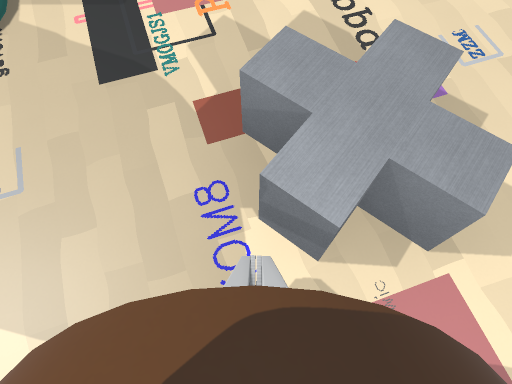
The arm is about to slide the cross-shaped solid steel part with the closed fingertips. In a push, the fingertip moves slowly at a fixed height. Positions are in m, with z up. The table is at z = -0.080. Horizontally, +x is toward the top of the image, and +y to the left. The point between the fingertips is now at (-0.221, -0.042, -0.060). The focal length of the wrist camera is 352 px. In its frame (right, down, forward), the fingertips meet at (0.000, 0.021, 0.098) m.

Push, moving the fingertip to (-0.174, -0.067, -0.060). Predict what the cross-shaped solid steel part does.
It slides, and turns clockwise by about 15° (seen from above).

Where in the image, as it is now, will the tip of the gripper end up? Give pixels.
(328, 129)

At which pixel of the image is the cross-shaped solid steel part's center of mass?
(356, 138)
